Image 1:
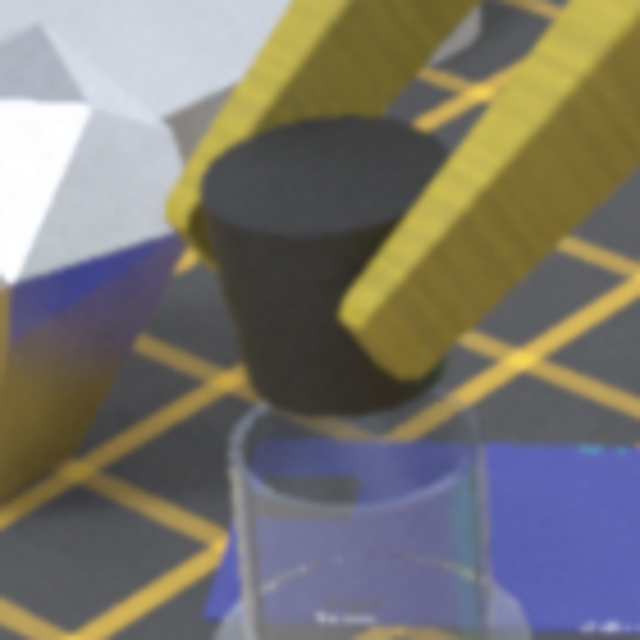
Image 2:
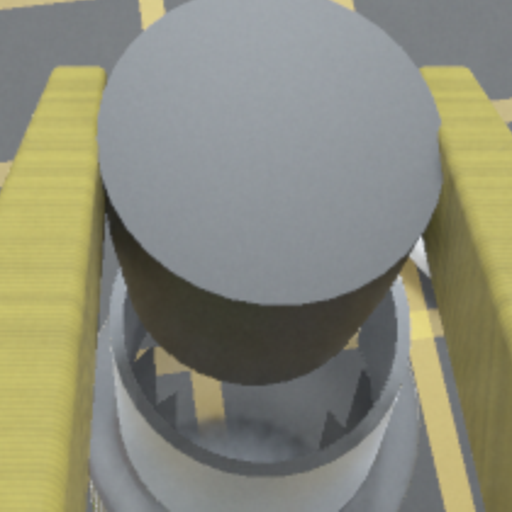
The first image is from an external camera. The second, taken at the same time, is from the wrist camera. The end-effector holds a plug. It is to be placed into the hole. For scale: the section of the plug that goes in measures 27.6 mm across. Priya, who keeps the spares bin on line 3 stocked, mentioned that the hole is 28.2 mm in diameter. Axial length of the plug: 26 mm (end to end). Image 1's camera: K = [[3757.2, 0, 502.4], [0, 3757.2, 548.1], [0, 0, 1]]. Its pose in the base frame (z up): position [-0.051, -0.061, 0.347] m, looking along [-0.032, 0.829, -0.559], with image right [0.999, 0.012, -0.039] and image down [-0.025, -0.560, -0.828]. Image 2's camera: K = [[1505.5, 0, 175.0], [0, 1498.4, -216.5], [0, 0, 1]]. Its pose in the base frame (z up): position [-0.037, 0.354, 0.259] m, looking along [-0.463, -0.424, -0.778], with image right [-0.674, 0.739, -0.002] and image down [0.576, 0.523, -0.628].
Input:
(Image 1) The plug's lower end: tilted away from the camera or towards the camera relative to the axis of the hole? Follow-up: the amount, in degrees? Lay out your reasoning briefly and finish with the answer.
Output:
If it were straight, the plug would be seen about 59° from end-on
It's seen about 60° from end-on
Its rear end leans 60 - 59 = 1° away from the camera, so its lower end points towards the camera
Answer: 1° towards

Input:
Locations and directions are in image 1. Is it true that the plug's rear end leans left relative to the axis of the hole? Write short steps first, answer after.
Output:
Lower end at [349, 365]
20 mm back along its center line: [330, 217]
If it were straight, that would be at [338, 217]
The difference has a component of 7.5 px left
At about 8.63 px/mm, that's 7.5 / 8.63 = 0.9 mm
Its rear end leans asin(0.9 / 20) = 3° that way, so its lower end points right
Answer: yes

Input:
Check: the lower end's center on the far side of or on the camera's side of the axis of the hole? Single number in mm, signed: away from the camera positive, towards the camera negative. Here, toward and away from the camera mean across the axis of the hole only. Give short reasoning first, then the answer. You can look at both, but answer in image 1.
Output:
Image 1: lower end at [349, 365], hole at [356, 441]
Image 2: lower end at [248, 258], hole at [259, 317]
Let g be the gap along the axis, d the offset away from image 1's camera, and s the offset to the right in image 1
s ≈ -0.3 mm
In image 1 it looks 9.1 mm out along the axis: 0.85 g + 0.53 d = 9.1
In image 2 it looks -1.8 mm across the axis (right is positive): 0.88 d - 0.48 s = -1.8
Solving: g = 12.1 mm, d = -2.2 mm
Answer: -2.2
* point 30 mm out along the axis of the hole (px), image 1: [341, 224]
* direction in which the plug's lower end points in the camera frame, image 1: [0.08, 0.83, 0.55]
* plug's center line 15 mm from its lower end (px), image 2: [260, 190]
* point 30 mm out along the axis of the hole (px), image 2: [274, 197]
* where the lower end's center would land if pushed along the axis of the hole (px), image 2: [244, 302]
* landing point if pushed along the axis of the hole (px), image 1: [355, 451]

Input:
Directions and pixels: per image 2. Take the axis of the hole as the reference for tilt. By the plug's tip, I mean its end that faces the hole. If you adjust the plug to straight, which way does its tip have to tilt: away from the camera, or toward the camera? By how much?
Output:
Away from the camera, 2 degrees

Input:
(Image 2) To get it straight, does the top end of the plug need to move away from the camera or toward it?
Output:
Toward
